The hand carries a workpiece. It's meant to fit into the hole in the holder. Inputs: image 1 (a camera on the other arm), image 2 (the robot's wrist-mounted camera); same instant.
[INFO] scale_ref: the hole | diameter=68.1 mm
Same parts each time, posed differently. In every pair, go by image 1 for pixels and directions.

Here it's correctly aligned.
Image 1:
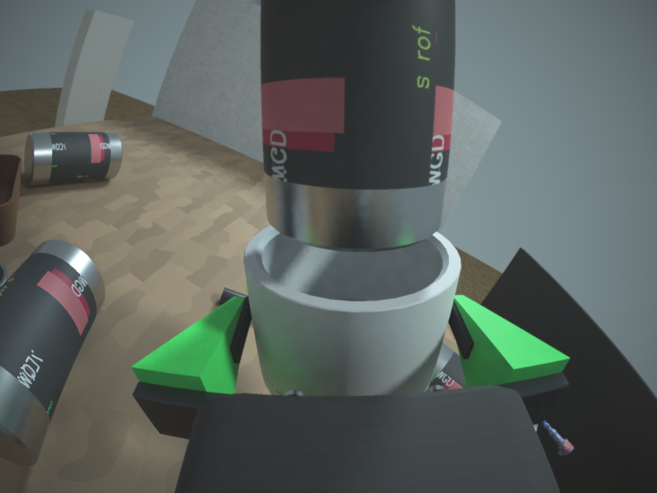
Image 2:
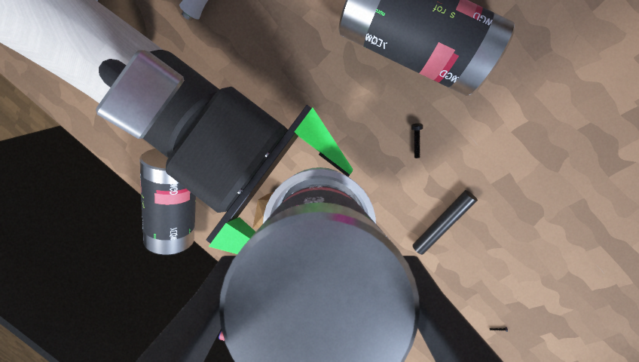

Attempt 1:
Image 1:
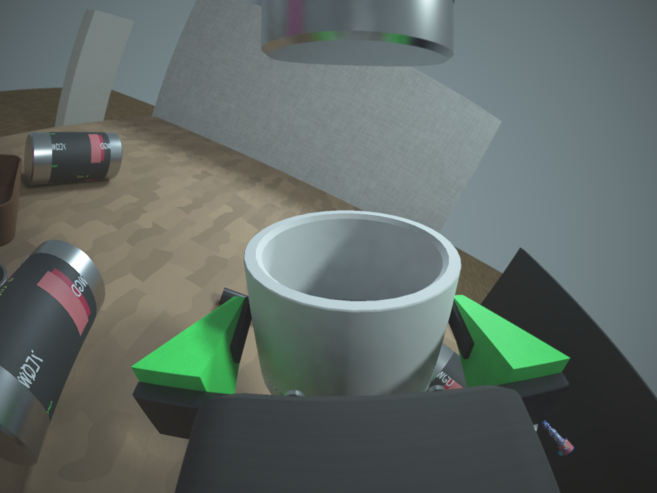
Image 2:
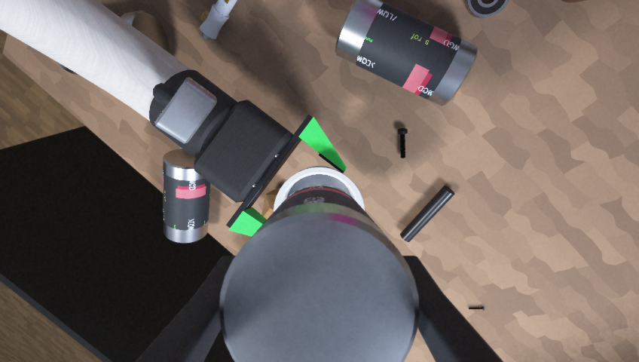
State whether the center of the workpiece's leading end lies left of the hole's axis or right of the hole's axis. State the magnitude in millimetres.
Left, 0.1 mm
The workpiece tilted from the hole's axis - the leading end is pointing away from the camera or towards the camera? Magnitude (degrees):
0 degrees
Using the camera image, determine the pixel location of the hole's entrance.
(352, 245)
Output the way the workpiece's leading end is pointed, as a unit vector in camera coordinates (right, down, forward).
[-0.01, 0.90, 0.43]
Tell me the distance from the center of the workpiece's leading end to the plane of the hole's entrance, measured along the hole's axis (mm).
67.7 mm
